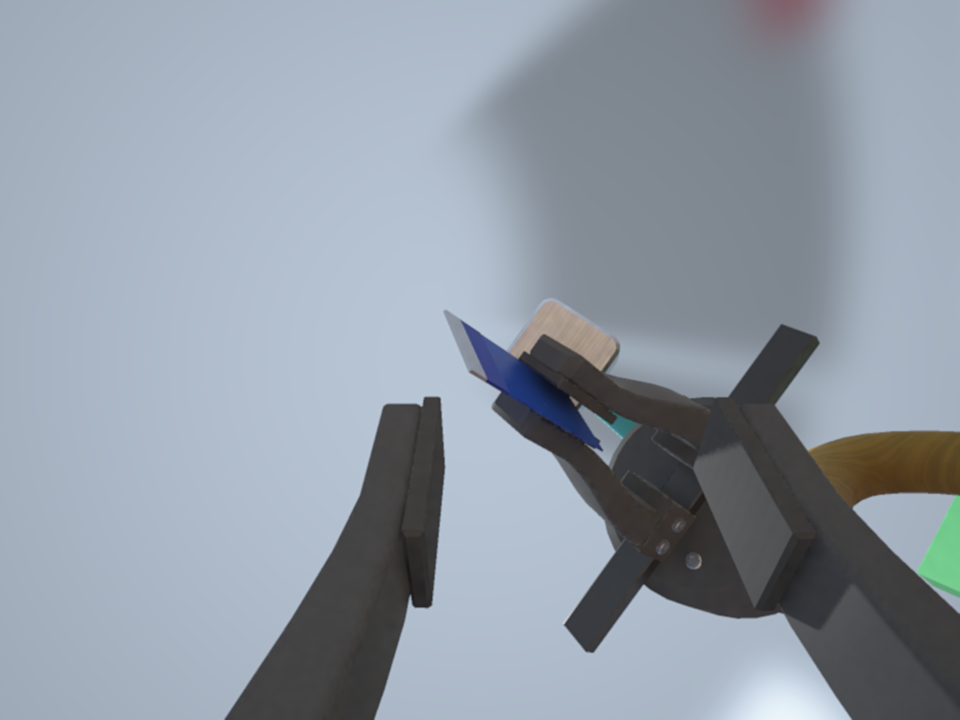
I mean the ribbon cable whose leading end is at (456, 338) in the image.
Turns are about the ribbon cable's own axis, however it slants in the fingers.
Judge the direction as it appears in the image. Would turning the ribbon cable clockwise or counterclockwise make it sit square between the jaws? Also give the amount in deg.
17° counterclockwise
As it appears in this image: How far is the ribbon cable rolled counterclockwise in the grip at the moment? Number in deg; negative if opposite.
-17
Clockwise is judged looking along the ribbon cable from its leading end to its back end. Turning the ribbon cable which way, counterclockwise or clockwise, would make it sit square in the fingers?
counterclockwise
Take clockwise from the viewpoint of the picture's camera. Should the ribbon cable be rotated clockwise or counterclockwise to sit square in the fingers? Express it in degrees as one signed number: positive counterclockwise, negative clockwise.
17
